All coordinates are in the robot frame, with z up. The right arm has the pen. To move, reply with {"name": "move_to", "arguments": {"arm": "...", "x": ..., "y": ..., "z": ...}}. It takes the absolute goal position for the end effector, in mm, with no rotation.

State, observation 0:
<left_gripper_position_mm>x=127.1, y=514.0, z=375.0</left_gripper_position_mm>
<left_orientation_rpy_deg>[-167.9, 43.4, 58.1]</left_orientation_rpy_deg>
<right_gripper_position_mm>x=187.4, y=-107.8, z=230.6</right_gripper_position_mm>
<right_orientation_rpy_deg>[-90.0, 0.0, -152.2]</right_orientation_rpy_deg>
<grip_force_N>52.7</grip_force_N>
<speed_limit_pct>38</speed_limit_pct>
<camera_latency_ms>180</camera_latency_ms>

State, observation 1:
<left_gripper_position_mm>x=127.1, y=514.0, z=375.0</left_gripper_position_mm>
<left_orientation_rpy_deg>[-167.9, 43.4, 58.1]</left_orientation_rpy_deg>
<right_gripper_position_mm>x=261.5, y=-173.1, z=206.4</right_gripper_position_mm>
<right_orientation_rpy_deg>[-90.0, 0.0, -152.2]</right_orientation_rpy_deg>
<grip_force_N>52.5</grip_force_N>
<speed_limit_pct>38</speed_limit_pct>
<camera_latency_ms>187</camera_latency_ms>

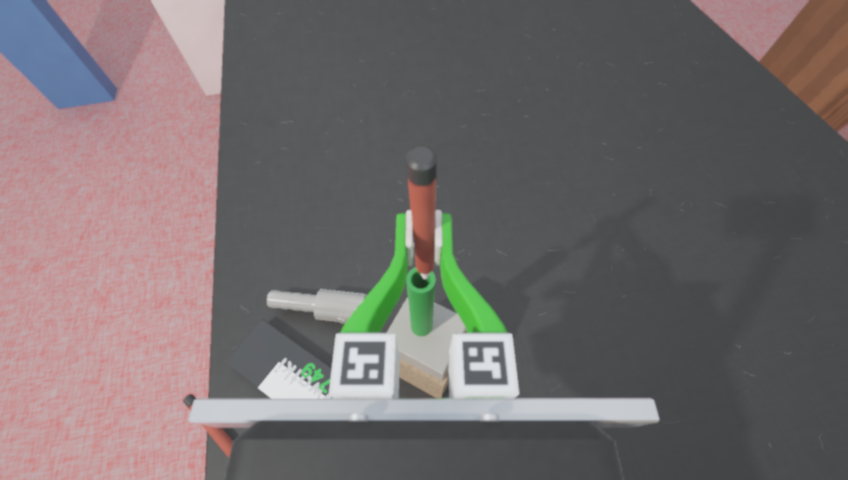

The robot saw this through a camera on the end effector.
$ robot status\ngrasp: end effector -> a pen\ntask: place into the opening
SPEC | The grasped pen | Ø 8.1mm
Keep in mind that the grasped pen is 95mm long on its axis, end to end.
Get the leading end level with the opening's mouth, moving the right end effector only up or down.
{"name": "move_to", "arguments": {"arm": "right", "x": 261.5, "y": -173.1, "z": 200.8}}
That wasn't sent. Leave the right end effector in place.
{"name": "move_to", "arguments": {"arm": "right", "x": 261.5, "y": -173.1, "z": 206.4}}
